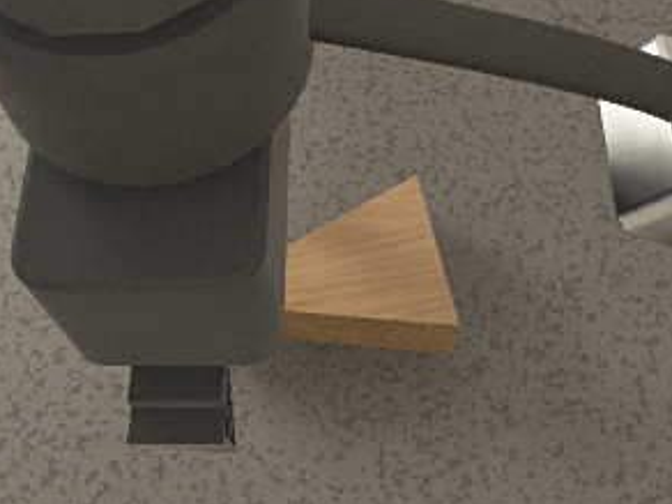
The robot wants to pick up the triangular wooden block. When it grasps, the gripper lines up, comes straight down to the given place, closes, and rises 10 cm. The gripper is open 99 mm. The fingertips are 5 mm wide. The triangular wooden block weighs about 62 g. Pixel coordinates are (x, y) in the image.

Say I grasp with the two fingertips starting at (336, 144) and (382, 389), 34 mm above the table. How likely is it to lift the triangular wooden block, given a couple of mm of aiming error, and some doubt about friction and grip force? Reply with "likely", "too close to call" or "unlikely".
too close to call
